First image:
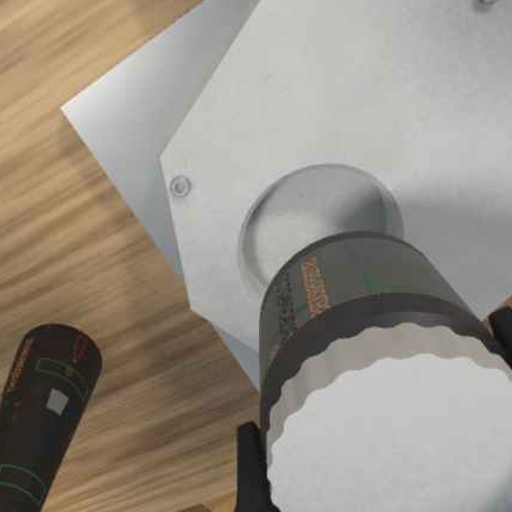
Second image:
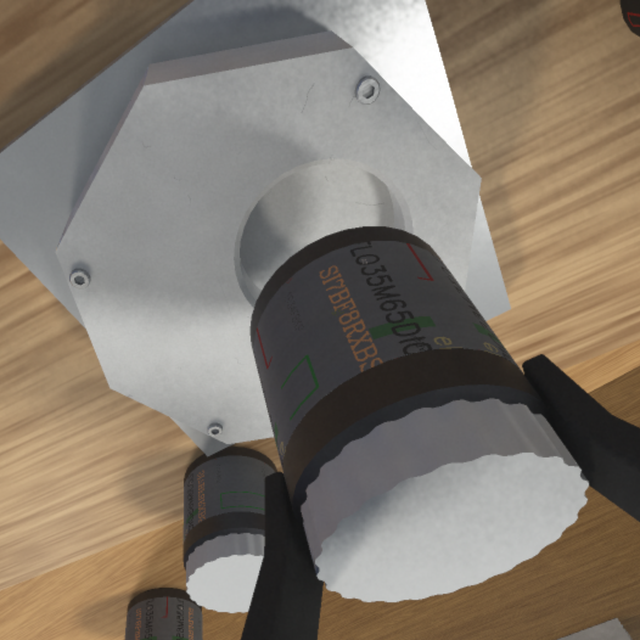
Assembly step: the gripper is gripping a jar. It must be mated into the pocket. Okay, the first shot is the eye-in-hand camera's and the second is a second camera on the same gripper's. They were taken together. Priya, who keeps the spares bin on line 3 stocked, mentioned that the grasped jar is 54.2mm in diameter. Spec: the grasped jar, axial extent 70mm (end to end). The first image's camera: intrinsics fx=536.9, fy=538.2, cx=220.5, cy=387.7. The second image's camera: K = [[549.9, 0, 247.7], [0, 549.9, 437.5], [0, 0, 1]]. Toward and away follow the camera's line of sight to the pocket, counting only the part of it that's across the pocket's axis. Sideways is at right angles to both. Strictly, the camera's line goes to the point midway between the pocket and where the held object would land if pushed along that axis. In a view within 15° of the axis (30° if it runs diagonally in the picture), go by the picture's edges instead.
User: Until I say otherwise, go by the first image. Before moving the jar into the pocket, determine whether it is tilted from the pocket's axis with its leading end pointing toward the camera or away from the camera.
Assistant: Away
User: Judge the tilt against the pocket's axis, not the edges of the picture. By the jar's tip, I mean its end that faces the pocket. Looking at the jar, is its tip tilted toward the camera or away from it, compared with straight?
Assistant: away
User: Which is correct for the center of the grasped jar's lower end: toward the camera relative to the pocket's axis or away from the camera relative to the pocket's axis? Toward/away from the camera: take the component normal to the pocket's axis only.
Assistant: Away
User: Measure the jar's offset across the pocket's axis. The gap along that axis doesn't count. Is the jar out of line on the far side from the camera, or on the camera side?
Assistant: On the far side from the camera, 3.7 mm.
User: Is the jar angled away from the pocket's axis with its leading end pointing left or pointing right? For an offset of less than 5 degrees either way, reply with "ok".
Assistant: ok
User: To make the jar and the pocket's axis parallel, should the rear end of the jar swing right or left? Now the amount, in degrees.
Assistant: 1 degree right
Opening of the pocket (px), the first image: [319, 250]
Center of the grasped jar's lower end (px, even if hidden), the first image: [349, 319]
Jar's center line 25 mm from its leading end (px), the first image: [363, 359]
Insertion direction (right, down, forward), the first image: [-0.02, -0.60, 0.80]
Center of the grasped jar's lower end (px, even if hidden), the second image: [346, 316]
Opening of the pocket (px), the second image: [323, 255]
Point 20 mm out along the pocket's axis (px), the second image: [335, 283]
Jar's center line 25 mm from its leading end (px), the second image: [375, 378]
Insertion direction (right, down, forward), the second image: [-0.08, -0.68, 0.73]
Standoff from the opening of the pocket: 44.6 mm
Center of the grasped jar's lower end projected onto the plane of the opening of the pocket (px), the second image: [318, 246]
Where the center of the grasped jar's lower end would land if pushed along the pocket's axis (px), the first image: [324, 258]
